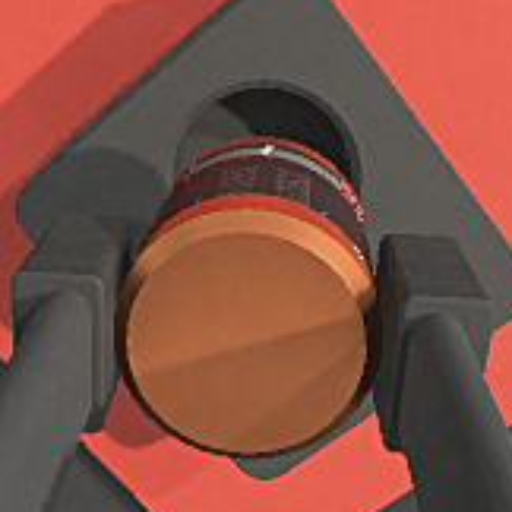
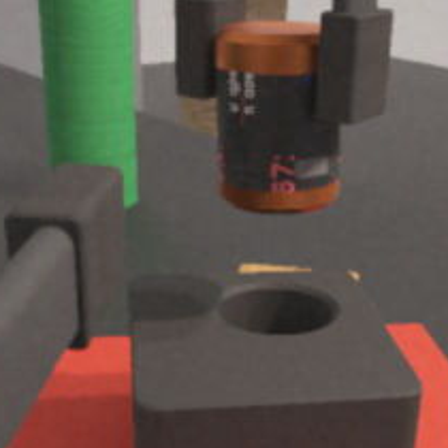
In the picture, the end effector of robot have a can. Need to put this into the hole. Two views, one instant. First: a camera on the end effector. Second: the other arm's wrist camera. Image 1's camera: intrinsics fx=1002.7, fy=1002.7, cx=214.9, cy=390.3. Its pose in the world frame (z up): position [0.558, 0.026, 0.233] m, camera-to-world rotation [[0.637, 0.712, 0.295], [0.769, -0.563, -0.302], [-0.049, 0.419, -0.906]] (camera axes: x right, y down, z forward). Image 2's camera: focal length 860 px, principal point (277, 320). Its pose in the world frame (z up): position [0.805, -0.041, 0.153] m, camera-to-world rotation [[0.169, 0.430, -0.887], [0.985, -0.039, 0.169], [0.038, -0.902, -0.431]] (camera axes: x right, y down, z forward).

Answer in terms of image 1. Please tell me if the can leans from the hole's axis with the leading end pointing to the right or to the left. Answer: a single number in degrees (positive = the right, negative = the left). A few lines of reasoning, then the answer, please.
Leading end at (260, 238)
30 mm back along its center line: (251, 308)
If it were straight, that would be at (258, 305)
The difference has a component of 7.9 px to the left
At about 7.98 px/mm, that's 7.9 / 7.98 = 1.0 mm
Its back end leans asin(1.0 / 30) = 2° that way, so its leading end points to the right
Final answer: 2
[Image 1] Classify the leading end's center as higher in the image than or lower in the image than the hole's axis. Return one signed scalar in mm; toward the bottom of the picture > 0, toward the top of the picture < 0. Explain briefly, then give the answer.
Leading end at (260, 238), hole at (261, 182)
Gap along the axis ≈ 31.8 mm
Pushed straight in, it lands at (262, 188)
Its miss has a component of 6.2 px toward the bottom of the picture
Scale that way ≈ 5.49 px/mm
Offset = 6.2 / 5.49 = 1.1 mm
Final answer: 1.1
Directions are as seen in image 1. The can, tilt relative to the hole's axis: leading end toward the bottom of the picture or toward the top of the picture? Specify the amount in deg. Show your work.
Leading end at (260, 238)
30 mm back along its center line: (251, 308)
If it were straight, that would be at (258, 305)
The difference has a component of 2.9 px toward the bottom of the picture
At about 7.52 px/mm, that's 2.9 / 7.52 = 0.4 mm
Its back end leans asin(0.4 / 30) = 1° that way, so its leading end points toward the top of the picture
Final answer: 1° up
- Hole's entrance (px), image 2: (275, 306)
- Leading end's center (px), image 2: (278, 198)
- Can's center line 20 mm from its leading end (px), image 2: (278, 122)
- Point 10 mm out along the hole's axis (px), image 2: (277, 273)
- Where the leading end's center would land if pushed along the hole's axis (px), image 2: (274, 308)
